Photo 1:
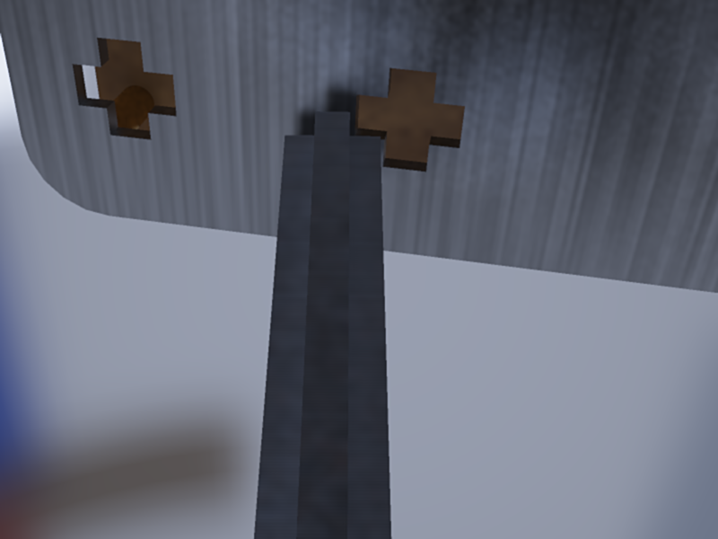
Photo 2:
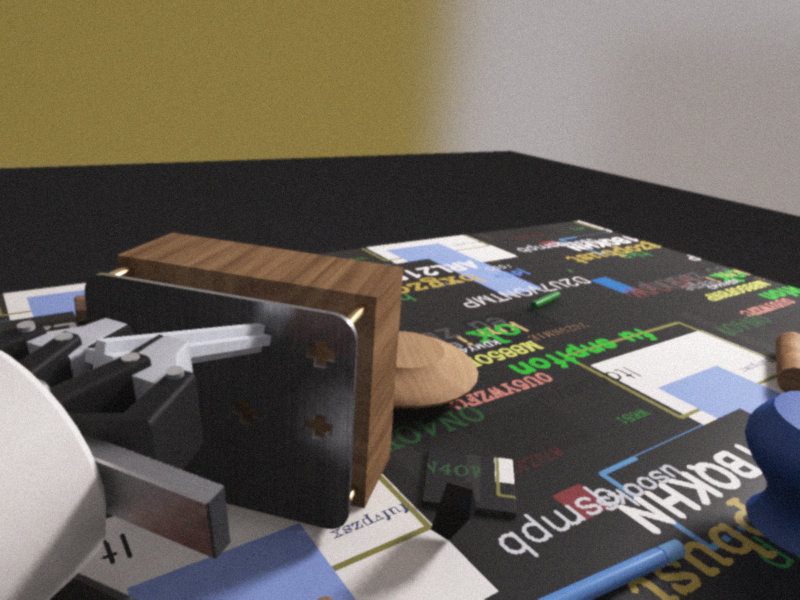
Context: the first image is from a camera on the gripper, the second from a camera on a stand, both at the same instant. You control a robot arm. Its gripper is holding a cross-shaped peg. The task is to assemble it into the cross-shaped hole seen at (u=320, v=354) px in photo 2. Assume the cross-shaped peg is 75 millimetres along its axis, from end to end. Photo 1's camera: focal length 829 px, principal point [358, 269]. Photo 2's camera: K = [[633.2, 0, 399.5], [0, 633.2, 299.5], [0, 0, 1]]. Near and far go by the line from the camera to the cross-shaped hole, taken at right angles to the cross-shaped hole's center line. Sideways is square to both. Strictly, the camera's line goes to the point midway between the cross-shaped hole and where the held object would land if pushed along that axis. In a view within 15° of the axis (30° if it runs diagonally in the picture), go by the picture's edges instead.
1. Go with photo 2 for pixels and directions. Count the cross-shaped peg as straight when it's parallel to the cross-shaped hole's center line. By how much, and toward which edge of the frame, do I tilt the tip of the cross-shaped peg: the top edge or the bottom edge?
18° toward the top edge
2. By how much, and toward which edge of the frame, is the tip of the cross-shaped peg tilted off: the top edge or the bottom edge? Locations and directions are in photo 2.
18° toward the bottom edge
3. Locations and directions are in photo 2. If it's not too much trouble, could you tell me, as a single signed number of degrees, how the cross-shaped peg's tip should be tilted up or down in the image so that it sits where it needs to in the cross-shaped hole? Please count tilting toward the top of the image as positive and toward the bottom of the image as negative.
+18°
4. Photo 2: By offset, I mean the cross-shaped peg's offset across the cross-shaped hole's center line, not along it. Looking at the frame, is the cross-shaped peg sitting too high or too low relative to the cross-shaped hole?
Too high
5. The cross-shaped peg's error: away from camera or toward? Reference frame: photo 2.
Away from the camera.
